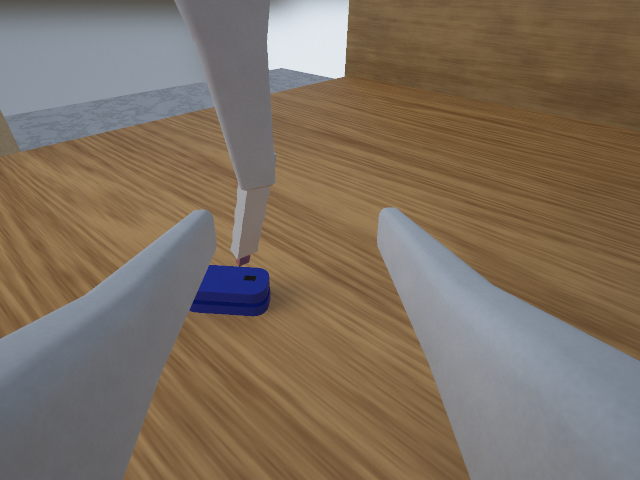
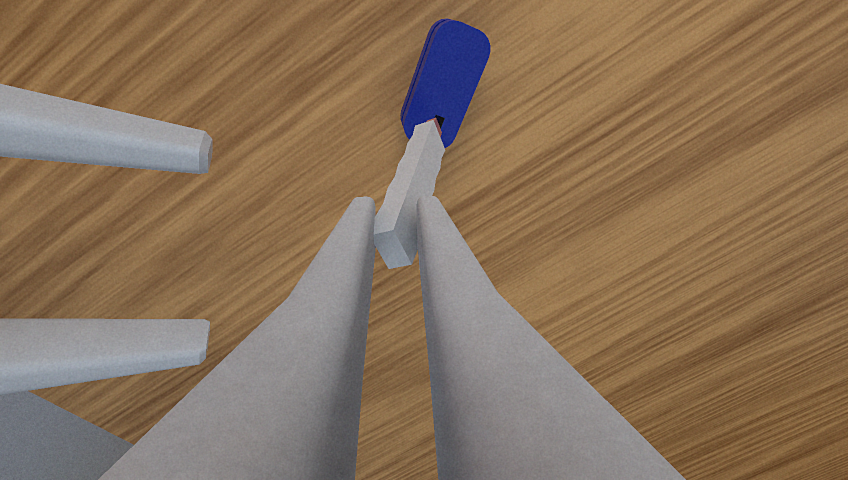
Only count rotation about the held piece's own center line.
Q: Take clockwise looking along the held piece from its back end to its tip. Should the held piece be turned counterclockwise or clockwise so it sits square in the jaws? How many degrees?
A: 23° clockwise

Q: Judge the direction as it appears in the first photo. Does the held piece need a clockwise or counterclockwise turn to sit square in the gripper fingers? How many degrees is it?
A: 23° clockwise

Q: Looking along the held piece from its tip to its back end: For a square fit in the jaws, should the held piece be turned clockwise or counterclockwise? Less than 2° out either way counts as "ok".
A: Counterclockwise

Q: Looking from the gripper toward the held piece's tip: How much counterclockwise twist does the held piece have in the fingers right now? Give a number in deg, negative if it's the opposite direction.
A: 23

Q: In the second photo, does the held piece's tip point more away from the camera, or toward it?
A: Away
